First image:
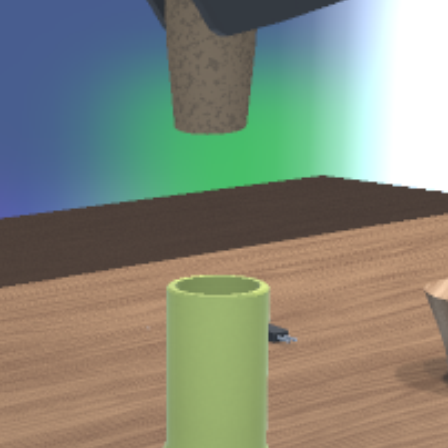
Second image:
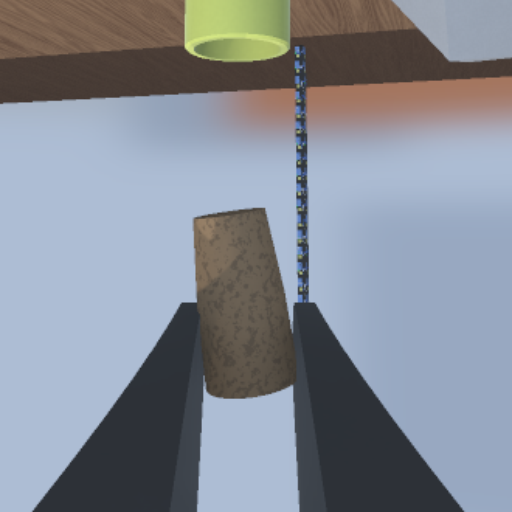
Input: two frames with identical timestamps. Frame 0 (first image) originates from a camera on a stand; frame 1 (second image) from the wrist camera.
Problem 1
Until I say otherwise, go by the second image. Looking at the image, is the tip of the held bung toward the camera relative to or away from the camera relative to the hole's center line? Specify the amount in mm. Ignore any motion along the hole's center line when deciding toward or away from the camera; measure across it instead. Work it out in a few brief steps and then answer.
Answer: The second image: tip at (229, 213), hole at (237, 50)
The first image: tip at (210, 125), hole at (217, 285)
Let g be the gap along the axis, d the offset away from the second image's camera, and s the offset to the right in the second image
s ≈ -1.4 mm
In the second image it looks 25.2 mm out along the axis: 0.97 g + 0.24 d = 25.2
In the first image it looks -1.3 mm across the axis (right is positive): -0.91 d + 0.41 s = -1.3
Solving: g = 25.8 mm, d = 0.8 mm
=> away, 0.8 mm
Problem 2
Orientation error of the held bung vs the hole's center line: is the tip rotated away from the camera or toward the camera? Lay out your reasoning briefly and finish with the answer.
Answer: Tip at (229, 213)
20 mm back along its center line: (247, 341)
If it were straight, that would be at (229, 345)
The difference has a component of 1.5 px away from the camera
At about 1.28 px/mm, that's 1.5 / 1.28 = 1.2 mm
Its back end leans asin(1.2 / 20) = 3° that way, so its tip points toward the camera
=> toward
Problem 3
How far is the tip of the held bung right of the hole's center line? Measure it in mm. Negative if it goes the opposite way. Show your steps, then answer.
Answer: Tip at (229, 213), hole at (237, 50)
Gap along the axis ≈ 25.8 mm
Pushed straight in, it lands at (228, 51)
Its miss has a component of 8.8 px left
Scale that way ≈ 6.27 px/mm
Offset = 8.8 / 6.27 = 1.4 mm
=> -1.4
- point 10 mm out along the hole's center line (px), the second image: (237, 112)
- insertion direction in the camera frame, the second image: [0.00, -0.99, 0.11]
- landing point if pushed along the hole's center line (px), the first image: (209, 283)
